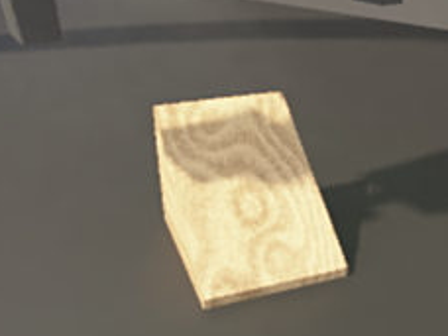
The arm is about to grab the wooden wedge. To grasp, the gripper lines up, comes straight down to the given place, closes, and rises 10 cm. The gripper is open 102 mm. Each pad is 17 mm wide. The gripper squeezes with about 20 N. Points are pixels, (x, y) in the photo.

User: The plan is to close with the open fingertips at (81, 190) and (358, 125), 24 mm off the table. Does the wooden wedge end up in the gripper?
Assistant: Yes.
